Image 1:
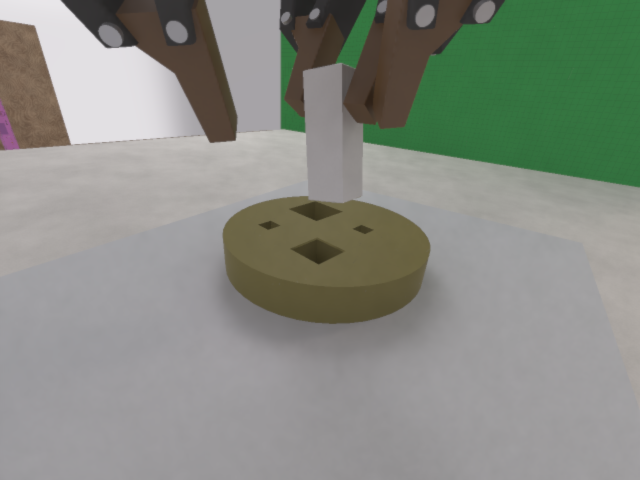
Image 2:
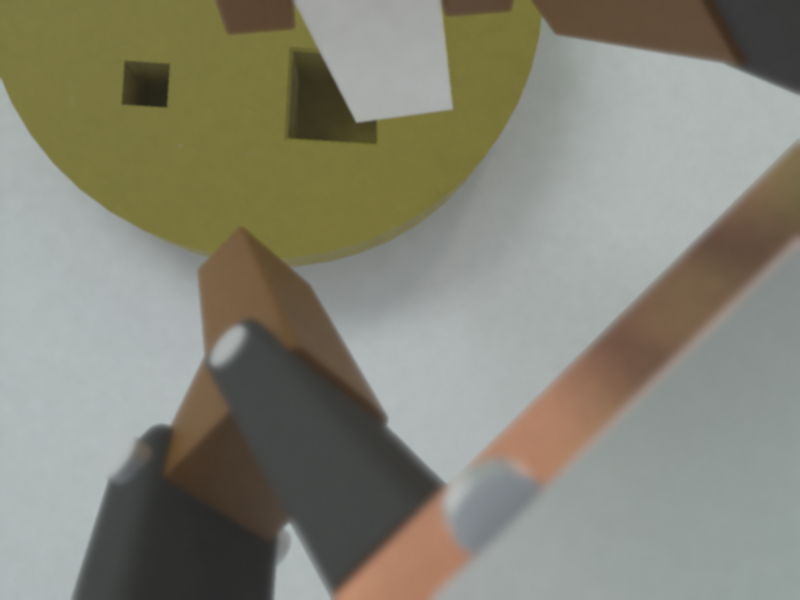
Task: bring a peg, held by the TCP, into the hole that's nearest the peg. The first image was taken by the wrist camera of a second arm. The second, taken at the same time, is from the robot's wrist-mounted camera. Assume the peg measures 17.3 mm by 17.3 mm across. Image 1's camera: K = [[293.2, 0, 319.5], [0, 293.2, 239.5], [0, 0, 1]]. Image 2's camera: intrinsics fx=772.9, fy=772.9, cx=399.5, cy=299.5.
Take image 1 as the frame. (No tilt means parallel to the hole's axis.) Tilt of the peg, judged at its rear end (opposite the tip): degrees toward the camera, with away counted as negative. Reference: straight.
-8°
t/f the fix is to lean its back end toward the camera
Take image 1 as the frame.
true
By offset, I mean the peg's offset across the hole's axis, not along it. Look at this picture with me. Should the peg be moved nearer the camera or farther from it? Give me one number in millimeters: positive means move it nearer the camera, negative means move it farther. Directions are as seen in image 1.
-11.9 mm
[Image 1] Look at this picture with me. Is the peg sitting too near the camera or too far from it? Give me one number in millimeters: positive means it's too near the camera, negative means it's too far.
+11.9 mm
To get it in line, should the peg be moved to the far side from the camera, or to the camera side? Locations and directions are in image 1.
To the far side from the camera, 11.9 mm.
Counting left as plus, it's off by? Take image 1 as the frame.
-6.7 mm
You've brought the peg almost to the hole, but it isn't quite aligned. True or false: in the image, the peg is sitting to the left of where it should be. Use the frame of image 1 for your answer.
False
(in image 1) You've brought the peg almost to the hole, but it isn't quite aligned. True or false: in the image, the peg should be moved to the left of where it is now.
True
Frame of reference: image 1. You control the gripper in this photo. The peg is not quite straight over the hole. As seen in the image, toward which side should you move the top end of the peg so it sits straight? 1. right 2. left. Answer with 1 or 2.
1
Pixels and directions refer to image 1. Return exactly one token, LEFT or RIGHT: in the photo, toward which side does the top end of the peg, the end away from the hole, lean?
LEFT
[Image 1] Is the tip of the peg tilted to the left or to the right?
The tip is tilted to the right.
